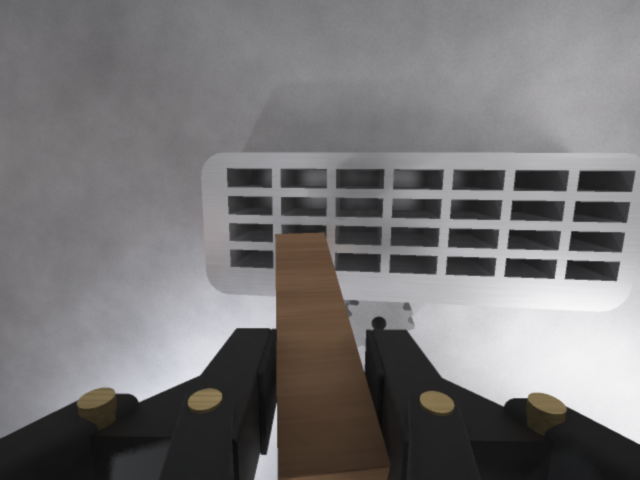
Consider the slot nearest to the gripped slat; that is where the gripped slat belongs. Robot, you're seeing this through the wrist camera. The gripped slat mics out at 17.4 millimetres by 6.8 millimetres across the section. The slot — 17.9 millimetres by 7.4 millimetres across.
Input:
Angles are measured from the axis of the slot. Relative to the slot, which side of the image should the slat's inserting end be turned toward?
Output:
Right

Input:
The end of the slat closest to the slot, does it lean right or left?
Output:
It leans left.

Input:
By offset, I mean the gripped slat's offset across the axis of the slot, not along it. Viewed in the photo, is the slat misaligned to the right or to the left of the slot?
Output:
Right

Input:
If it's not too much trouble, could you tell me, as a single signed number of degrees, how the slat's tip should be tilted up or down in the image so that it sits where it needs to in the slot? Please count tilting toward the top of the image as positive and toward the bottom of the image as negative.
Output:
-17°

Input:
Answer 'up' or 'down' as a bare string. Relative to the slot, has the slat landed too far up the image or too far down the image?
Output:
down

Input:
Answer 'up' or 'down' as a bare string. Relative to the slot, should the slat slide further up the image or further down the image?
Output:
up
